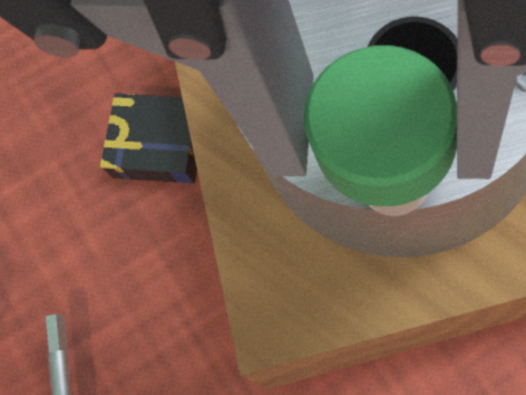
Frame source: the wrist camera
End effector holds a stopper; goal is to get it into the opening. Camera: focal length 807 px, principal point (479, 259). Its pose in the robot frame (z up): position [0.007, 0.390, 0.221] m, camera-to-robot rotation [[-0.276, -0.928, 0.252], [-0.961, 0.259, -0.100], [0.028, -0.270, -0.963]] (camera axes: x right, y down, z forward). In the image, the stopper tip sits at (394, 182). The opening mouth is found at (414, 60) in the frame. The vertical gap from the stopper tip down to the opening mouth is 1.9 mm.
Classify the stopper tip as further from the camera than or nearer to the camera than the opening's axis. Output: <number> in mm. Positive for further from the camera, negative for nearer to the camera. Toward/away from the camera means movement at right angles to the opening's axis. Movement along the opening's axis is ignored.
-28.1
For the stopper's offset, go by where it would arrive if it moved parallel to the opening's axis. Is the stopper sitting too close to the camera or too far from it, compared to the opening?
Too close
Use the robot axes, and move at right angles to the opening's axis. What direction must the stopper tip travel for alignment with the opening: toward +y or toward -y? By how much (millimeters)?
11.1 mm -y
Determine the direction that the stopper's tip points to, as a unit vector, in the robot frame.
[0.00, 0.00, -1.00]
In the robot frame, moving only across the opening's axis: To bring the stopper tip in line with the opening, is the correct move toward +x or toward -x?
+x
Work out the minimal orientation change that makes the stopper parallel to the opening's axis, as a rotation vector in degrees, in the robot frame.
[0, 0, 0]
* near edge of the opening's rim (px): (420, 99)
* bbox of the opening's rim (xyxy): [371, 22, 457, 99]
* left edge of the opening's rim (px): (371, 65)
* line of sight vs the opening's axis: 30°
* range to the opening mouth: 18.0 cm
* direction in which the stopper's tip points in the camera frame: [-0.03, 0.27, 0.96]
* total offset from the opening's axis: 29.1 mm
